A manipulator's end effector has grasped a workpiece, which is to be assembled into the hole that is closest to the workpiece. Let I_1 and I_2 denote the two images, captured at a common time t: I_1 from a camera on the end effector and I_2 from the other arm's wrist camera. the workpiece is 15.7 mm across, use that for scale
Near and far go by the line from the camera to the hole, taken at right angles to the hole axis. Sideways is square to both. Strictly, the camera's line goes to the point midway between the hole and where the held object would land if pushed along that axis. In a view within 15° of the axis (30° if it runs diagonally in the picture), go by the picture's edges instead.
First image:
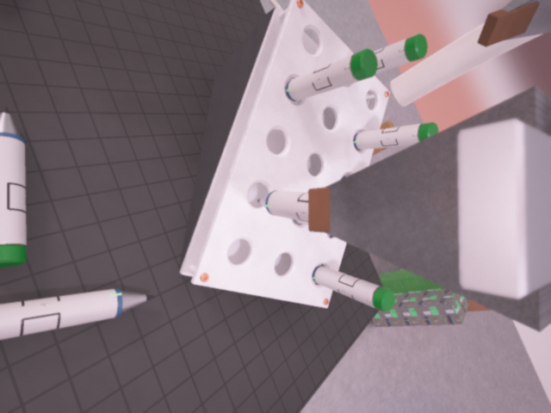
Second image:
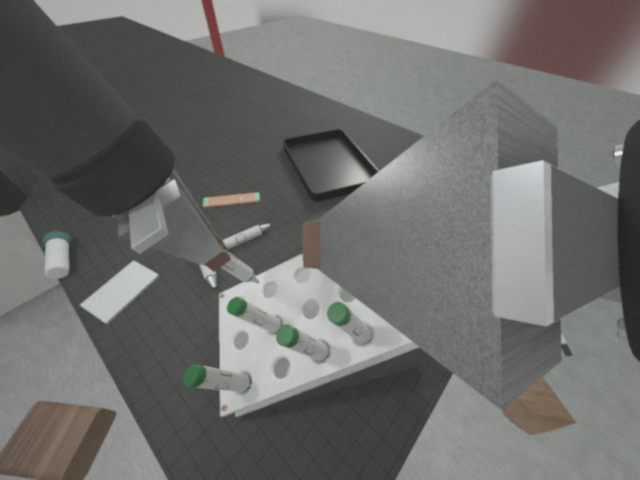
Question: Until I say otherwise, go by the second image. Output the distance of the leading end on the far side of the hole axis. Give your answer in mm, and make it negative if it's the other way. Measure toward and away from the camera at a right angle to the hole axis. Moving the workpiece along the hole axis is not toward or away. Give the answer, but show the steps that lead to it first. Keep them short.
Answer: The second image: leading end at (258, 282), hole at (269, 290)
The first image: leading end at (258, 200), hole at (260, 195)
Let g be the gap along the axis, d the offset away from the second image's camera, and s the offset downward in the second image
s ≈ -0.3 mm
In the second image it looks 14.3 mm out along the axis: 0.65 g + 0.76 d = 14.3
In the first image it looks -1.1 mm out along the axis: 0.55 g - 0.77 d + 0.34 s = -1.1
Solving: g = 11.2 mm, d = 9.3 mm
Answer: 9.3

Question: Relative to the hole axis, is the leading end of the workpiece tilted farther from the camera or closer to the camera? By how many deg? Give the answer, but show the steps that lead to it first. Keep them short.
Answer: If it were straight, the workpiece would be seen about 43° from end-on
It's seen about 43° from end-on
Its rear end leans 43 - 43 = 0°
Answer: 0°

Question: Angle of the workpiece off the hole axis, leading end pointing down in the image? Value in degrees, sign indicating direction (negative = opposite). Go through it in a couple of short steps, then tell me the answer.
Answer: Leading end at (258, 282)
50 mm back along its center line: (229, 263)
If it were straight, that would be at (229, 263)
The difference has a component of 0.0 px up in the image
At about 1.05 px/mm, that's 0.0 / 1.05 = 0.0 mm
Its rear end leans asin(0.0 / 50) = 0° that way
Answer: 0
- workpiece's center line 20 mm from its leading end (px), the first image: (276, 203)
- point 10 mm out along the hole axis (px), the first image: (268, 196)
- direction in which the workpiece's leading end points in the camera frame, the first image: [-0.59, -0.09, 0.80]
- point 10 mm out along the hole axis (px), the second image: (264, 286)
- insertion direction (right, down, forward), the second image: [0.39, 0.50, 0.77]
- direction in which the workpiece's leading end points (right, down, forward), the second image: [0.39, 0.50, 0.77]
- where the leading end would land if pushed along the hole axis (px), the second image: (264, 286)
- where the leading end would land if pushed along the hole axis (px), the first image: (249, 199)

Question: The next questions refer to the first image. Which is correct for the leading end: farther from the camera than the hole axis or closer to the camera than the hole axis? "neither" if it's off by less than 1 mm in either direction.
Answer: closer
